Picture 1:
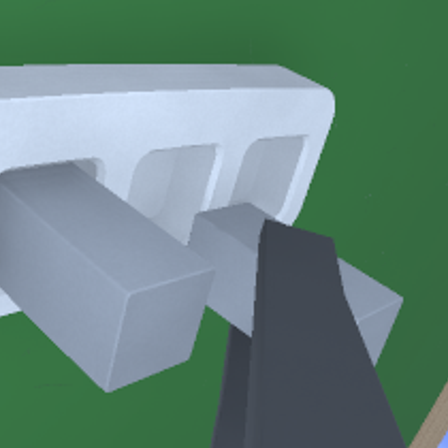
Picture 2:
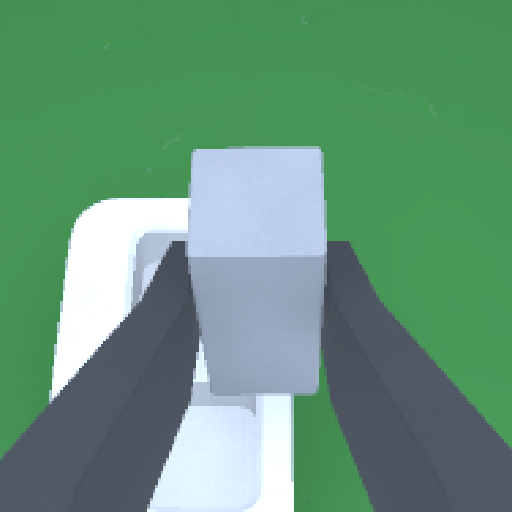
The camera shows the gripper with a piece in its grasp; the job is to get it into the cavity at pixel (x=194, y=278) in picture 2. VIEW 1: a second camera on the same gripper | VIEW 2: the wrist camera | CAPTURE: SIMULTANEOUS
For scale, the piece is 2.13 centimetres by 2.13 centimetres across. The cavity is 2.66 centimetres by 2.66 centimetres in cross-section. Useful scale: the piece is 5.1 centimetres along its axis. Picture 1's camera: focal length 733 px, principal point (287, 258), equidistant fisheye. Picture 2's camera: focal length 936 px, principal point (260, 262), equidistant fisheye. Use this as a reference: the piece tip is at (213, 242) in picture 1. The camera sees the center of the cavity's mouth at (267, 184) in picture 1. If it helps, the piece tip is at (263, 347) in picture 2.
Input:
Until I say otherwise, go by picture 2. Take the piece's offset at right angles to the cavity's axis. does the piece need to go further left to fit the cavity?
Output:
yes
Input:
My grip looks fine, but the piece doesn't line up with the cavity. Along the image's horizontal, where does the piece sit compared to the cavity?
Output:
To the right of it.
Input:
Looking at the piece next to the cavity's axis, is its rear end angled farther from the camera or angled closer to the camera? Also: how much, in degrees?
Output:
0°
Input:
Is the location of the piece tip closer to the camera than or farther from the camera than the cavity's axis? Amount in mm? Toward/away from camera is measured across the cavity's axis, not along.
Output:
17.9 mm closer
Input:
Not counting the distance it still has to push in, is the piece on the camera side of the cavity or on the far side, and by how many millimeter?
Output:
On the camera side, 17.9 mm.
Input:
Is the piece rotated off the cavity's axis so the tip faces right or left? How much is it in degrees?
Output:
1° right
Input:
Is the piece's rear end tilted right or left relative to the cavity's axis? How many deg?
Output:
1° left
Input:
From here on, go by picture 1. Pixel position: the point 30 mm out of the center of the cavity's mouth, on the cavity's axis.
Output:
(353, 237)
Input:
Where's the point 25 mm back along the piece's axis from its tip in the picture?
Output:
(283, 289)
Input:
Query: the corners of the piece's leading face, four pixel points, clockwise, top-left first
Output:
(194, 212), (249, 200), (229, 268), (176, 284)
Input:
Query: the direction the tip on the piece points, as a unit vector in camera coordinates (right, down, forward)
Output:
[-0.75, -0.48, 0.46]
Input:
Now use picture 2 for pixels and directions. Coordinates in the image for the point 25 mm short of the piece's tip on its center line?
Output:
(260, 284)
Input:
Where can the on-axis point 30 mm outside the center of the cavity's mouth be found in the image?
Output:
(183, 195)
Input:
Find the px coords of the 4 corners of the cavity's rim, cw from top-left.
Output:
(137, 227), (257, 227), (256, 333), (127, 333)
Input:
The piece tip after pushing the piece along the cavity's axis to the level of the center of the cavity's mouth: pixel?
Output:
(263, 348)
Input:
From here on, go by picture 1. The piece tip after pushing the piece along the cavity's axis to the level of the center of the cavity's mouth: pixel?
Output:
(212, 241)
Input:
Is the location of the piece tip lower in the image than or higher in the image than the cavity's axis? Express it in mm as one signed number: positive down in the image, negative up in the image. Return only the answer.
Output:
21.0
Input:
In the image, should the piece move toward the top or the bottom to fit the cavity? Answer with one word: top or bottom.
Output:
top
